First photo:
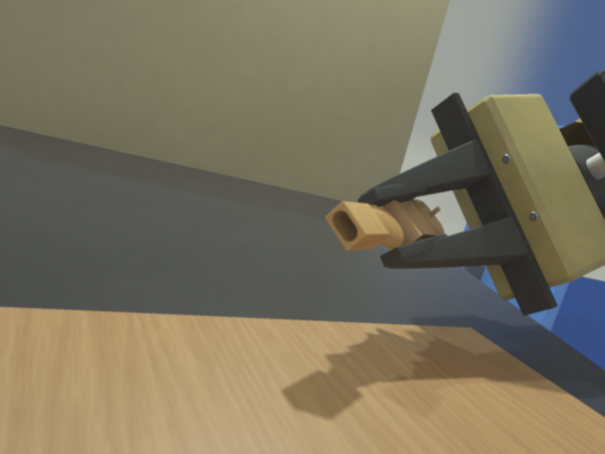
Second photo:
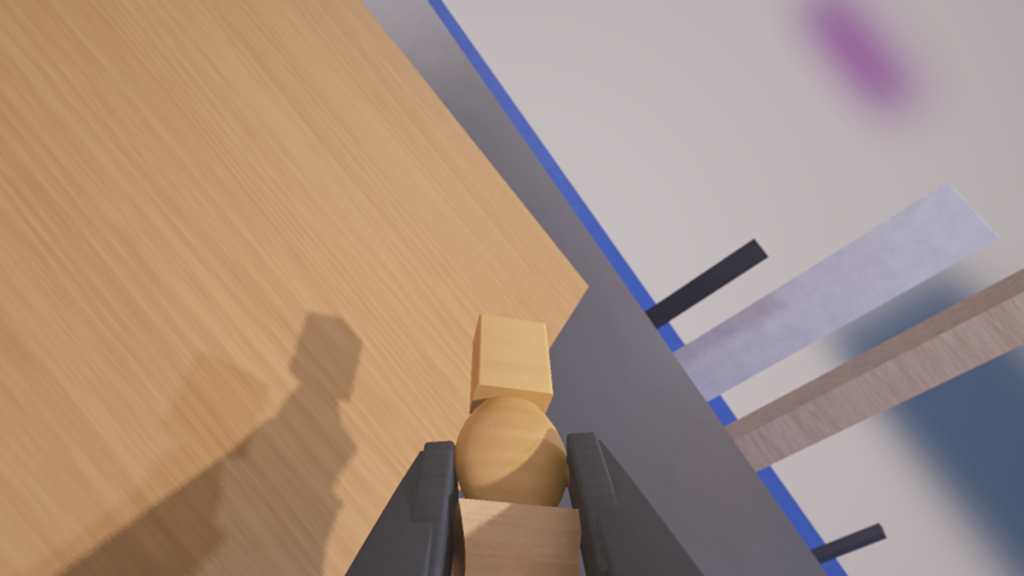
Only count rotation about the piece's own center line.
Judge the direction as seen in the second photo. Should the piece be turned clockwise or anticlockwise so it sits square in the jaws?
anticlockwise

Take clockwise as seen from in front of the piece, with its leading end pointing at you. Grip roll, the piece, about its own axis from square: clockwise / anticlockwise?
anticlockwise

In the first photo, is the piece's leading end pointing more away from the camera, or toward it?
toward

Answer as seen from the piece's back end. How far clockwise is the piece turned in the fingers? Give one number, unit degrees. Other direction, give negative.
14

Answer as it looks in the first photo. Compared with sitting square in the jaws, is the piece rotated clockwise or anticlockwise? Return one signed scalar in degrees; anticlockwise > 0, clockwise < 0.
14
